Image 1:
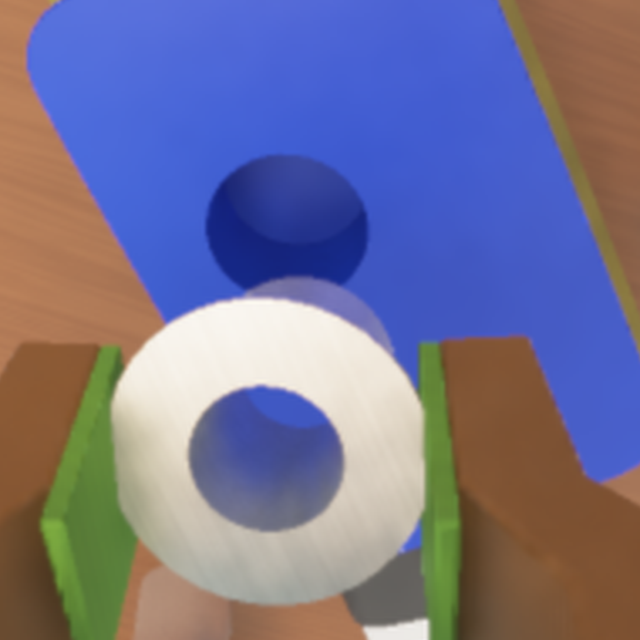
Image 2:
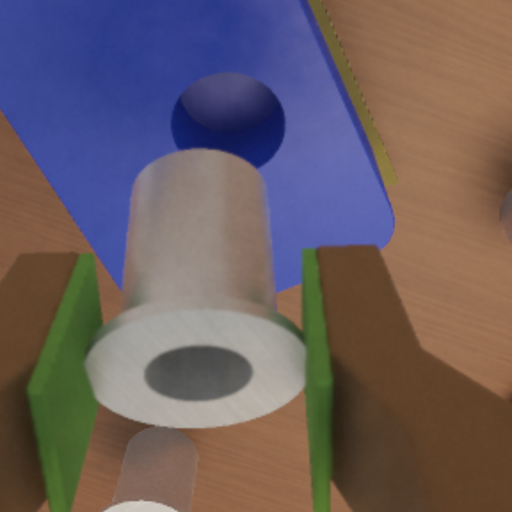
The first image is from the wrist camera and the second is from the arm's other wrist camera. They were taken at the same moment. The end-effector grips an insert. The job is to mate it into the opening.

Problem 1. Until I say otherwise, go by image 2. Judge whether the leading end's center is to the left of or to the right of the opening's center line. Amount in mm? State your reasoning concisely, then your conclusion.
Leading end at (200, 197), opening at (228, 125)
Gap along the axis ≈ 33.9 mm
Pushed straight in, it lands at (208, 112)
Its miss has a component of 21.1 px to the left
Scale that way ≈ 4.7 px/mm
Offset = 21.1 / 4.7 = 4.5 mm
=> 4.5 mm left
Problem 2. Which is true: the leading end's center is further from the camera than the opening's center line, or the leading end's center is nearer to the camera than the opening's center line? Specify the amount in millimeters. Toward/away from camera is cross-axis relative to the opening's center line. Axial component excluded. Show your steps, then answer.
Image 2: leading end at (200, 197), opening at (228, 125)
Image 1: leading end at (300, 369), opening at (286, 230)
Let g be the gap along the axis, d the offset away from image 2's camera, and s the offset to the right in image 2
s ≈ -4.5 mm
In image 2 it looks 12.4 mm out along the axis: 0.44 g + 0.9 d + 0.03 s = 12.4
In image 1 it looks 16.5 mm out along the axis: 0.43 g - 0.9 d + 0.1 s = 16.5
Solving: g = 33.9 mm, d = -2.6 mm
=> 2.6 mm nearer
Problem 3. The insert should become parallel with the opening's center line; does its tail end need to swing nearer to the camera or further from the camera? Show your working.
If it were straight, the insert would be seen about 32° from end-on
It's seen about 48° from end-on
Its tail end leans 48 - 32 = 16° further from the camera, so its leading end points nearer to the camera
=> nearer
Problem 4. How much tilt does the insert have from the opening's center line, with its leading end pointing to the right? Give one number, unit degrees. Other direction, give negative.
-3
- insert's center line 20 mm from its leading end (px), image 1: (281, 419)
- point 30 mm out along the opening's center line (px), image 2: (225, 200)
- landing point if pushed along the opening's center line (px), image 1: (315, 249)
